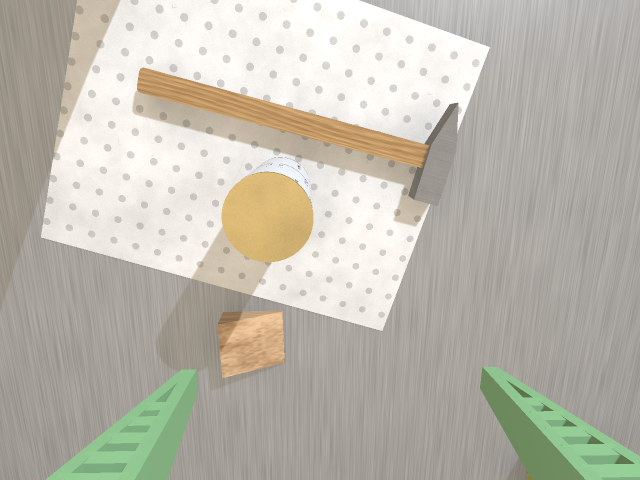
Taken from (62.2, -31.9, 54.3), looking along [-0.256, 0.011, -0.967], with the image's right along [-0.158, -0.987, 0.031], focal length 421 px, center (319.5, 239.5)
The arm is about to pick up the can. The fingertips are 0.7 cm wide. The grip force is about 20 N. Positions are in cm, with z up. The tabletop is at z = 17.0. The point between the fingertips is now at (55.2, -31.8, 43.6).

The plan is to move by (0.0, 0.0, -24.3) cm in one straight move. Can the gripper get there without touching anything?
No

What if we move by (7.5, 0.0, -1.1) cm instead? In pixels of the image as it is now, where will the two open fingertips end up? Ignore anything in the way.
(141, 109) and (448, 113)

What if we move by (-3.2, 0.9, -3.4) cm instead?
(215, 406) and (427, 404)

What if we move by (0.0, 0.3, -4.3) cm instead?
(217, 317) and (429, 316)
